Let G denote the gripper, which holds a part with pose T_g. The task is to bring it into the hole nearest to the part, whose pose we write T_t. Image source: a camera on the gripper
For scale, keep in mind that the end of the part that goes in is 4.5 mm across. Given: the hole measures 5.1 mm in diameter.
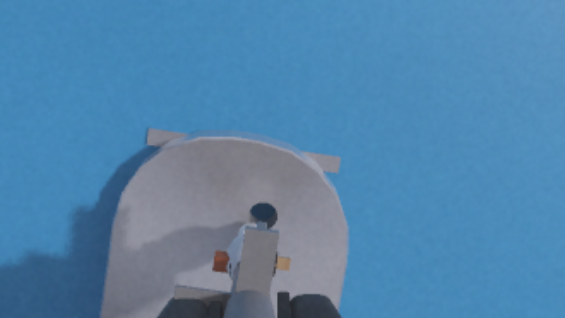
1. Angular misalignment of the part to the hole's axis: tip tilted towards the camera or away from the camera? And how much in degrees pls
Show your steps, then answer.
If it were straight, the part would be seen about 17° from end-on
It's seen about 17° from end-on
Its tail end leans 17 - 17 = 0°
So: 0 deg
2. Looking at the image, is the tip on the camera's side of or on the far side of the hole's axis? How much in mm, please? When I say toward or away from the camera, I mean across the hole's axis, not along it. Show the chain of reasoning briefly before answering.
Tip at (251, 234), hole at (263, 216)
Gap along the axis ≈ 2.9 mm
Pushed straight in, it lands at (251, 230)
Its miss has a component of 13.9 px away from the camera
Scale that way ≈ 5.52 px/mm
Offset = 13.9 / 5.52 = 2.5 mm
So: far side, 2.5 mm
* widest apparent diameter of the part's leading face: 26 px
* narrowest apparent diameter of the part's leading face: 25 px
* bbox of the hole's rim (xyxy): [248, 202, 277, 230]
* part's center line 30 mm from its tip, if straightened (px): (249, 297)
